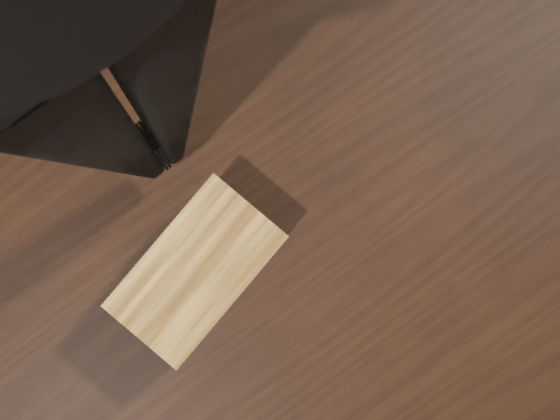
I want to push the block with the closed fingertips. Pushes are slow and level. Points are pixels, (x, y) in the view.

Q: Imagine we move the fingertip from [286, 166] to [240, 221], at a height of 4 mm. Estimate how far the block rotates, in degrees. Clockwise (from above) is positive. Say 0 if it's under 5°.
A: 0
